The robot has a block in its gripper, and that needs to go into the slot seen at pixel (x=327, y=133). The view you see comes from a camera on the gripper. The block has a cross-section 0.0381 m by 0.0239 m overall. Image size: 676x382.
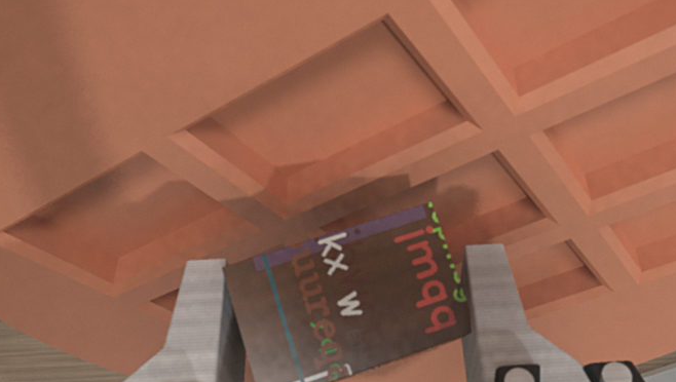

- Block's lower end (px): (330, 247)
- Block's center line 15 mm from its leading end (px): (354, 321)
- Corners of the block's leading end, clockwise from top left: (221, 267), (431, 201), (418, 230), (242, 286)
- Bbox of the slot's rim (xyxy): [183, 28, 468, 212]
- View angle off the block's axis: 79 deg
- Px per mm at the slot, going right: 5.7
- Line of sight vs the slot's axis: 48 deg
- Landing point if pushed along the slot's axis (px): (330, 203)
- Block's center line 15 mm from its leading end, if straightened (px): (330, 317)
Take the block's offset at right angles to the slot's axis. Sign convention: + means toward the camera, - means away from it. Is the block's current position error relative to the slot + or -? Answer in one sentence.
The error is -.
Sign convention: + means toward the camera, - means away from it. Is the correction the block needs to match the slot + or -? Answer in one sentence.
The correction is +.
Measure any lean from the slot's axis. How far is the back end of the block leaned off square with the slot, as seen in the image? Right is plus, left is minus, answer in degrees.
17°
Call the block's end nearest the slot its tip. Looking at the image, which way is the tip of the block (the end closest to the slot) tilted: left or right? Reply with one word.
left
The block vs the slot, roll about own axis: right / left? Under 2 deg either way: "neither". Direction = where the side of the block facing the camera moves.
Right
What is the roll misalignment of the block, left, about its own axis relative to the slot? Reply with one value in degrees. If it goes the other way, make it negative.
-32
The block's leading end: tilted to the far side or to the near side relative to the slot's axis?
Near side
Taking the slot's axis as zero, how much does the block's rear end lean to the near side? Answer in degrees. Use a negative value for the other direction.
-21
